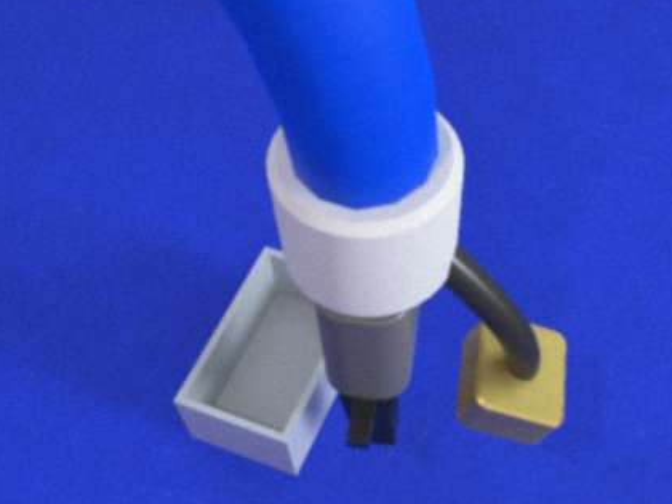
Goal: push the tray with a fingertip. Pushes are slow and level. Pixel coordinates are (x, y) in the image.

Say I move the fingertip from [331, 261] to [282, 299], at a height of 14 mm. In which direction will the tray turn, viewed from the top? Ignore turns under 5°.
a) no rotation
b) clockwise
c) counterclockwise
c
